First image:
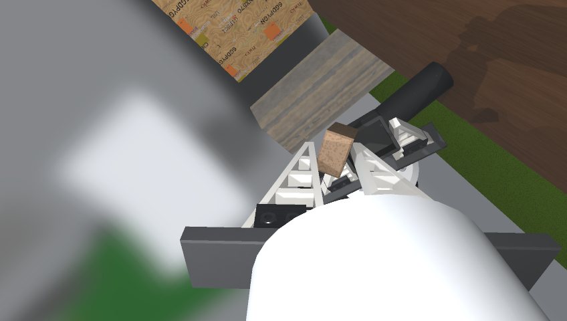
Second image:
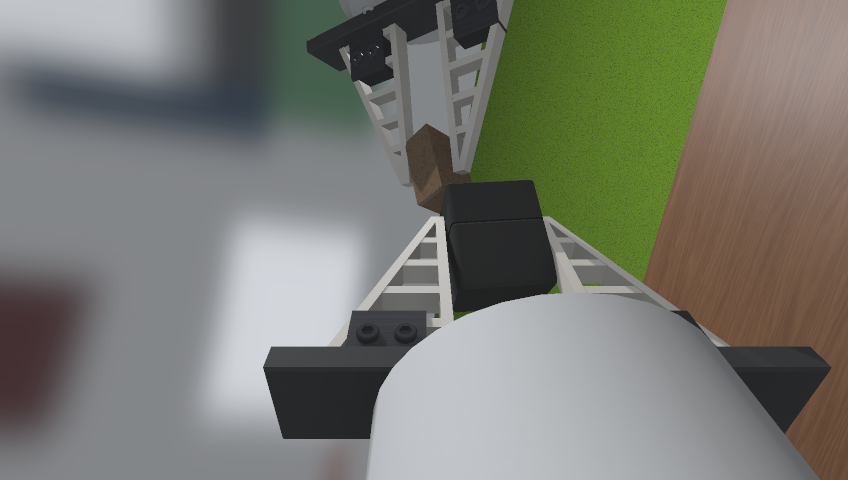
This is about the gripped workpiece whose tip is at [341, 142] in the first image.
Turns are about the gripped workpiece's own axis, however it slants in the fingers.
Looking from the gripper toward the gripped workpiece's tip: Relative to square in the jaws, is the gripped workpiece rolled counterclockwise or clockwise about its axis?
clockwise
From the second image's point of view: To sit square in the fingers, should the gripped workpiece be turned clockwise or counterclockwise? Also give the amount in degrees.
clockwise, 16°
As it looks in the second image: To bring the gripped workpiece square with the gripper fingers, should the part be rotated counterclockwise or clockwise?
clockwise
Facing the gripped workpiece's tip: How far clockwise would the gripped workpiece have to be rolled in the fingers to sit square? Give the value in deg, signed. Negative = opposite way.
+16
